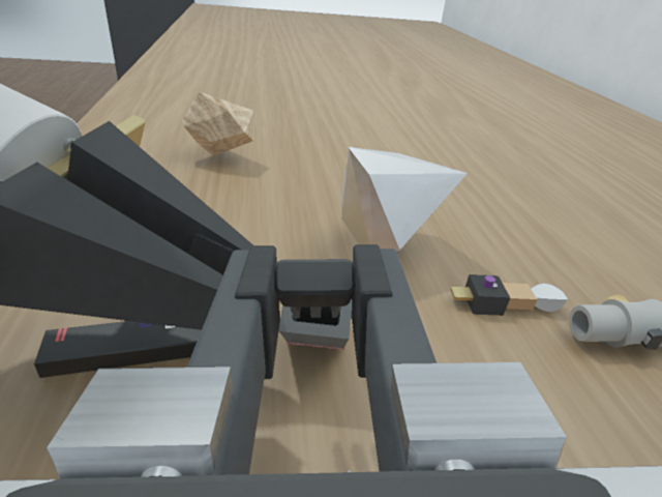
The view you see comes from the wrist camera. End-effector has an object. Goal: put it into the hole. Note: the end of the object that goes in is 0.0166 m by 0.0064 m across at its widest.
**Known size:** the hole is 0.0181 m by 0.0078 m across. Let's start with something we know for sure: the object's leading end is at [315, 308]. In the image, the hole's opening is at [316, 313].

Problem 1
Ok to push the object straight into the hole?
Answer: Not yet. Turn the object 7° clockwise, as seen from its back end. Then slide it straight in.

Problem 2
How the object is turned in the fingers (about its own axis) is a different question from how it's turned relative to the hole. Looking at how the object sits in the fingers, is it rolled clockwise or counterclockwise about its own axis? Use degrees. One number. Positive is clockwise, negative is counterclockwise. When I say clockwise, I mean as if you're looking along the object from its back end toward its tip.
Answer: 0

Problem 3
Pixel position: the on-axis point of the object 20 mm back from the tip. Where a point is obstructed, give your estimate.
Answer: [315, 297]

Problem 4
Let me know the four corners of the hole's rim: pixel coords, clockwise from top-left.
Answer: [293, 300], [341, 305], [339, 326], [291, 321]

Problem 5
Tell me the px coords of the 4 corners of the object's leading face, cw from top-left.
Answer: [294, 300], [336, 299], [337, 317], [294, 317]

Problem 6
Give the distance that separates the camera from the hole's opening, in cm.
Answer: 17.1 cm

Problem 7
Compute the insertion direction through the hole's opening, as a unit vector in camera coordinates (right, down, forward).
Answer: [-0.02, 0.30, 0.95]

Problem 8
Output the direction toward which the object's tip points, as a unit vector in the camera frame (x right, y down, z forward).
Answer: [-0.03, 0.30, 0.95]

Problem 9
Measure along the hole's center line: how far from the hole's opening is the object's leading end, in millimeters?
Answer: Unclear from nearly end-on: roughly 1 to 19 mm. A look from the side would settle it.

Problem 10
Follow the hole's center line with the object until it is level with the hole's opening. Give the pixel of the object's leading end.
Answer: [316, 313]
